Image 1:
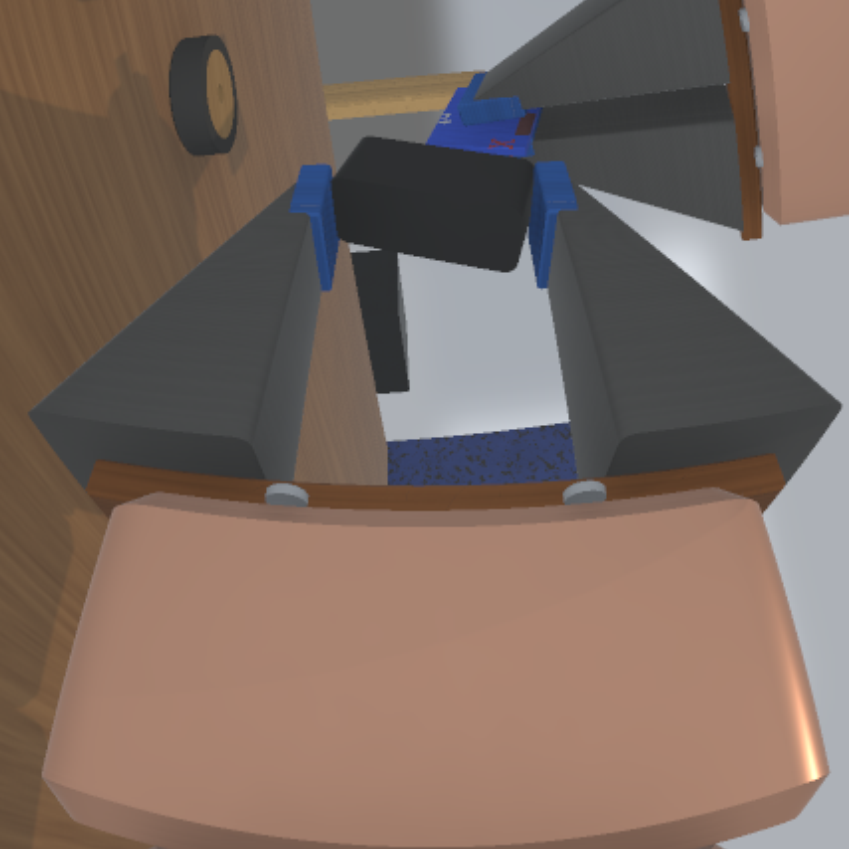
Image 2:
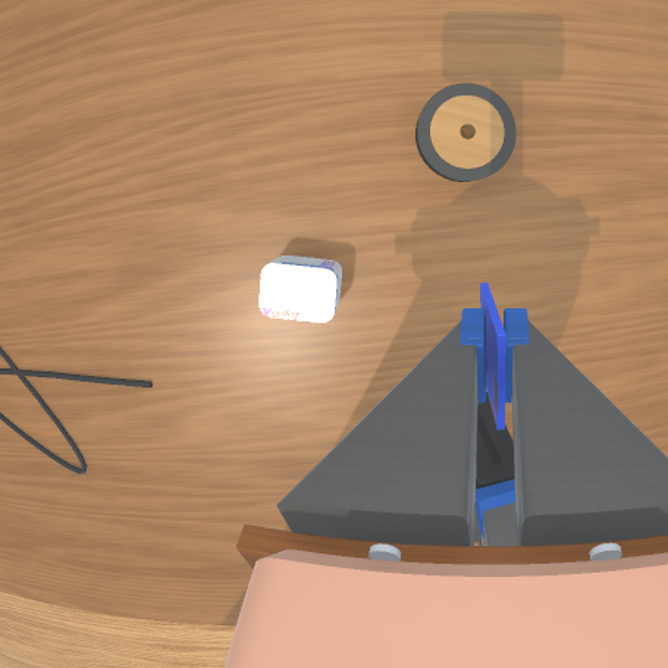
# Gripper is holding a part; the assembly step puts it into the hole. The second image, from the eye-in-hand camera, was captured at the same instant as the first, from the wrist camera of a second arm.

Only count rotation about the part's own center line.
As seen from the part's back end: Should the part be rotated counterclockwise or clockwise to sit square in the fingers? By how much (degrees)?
11° clockwise
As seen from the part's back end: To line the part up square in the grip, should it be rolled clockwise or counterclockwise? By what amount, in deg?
11° clockwise
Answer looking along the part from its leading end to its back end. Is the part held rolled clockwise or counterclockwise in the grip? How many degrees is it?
11° clockwise
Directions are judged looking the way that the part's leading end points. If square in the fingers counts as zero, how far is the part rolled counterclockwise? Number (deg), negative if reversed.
11
